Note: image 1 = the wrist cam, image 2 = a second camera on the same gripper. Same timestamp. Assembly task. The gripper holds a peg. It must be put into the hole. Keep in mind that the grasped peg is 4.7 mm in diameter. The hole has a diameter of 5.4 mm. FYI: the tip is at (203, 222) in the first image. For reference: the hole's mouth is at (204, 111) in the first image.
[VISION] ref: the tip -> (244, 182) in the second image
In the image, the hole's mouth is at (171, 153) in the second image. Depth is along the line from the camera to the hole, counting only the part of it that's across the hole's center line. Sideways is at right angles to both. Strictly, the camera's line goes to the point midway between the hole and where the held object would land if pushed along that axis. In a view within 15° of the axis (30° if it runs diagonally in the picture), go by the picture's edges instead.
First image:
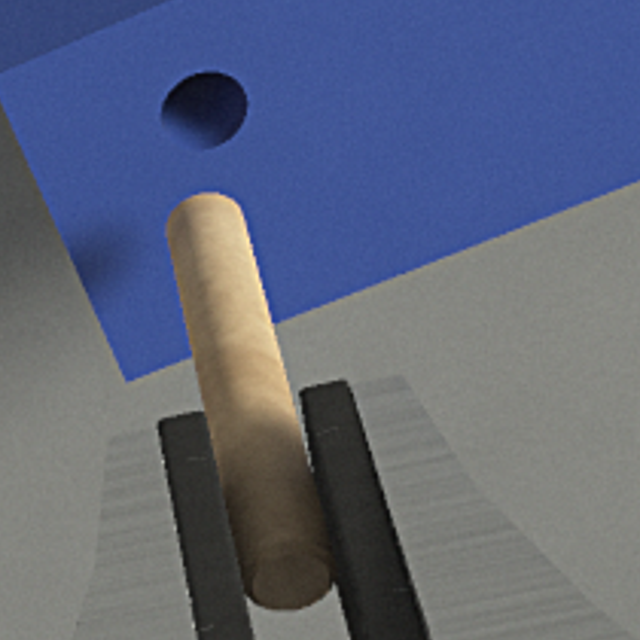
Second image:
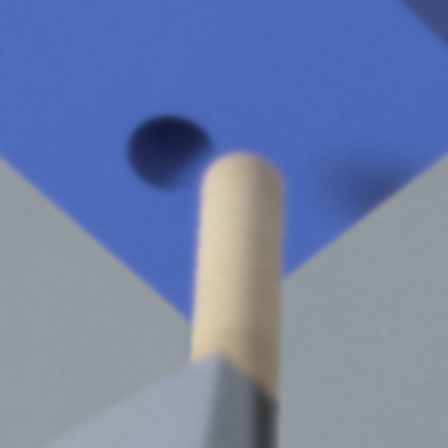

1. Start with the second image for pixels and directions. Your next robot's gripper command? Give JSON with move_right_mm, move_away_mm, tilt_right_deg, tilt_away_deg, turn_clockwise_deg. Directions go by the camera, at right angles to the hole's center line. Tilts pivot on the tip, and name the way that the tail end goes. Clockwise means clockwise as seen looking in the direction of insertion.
{"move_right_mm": -4.5, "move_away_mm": 1.9, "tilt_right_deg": -3, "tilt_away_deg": -3, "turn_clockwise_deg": 0}
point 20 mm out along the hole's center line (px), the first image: (278, 290)
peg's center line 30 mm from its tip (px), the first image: (282, 547)
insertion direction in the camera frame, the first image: [-0.07, -0.63, 0.77]
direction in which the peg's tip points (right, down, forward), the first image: [0.00, -0.65, 0.76]
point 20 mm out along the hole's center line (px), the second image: (136, 351)
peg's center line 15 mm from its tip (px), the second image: (236, 346)
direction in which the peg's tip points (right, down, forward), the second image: [0.01, -0.68, 0.73]
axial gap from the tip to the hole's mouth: 4.8 mm
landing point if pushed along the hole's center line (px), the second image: (250, 138)
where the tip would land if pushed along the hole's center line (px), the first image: (188, 182)
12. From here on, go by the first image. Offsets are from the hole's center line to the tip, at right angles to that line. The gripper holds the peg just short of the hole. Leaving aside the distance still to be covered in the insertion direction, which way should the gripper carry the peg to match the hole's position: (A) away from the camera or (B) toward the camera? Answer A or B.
B
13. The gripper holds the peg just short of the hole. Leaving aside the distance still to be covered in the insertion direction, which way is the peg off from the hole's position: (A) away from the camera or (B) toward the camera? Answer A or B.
A
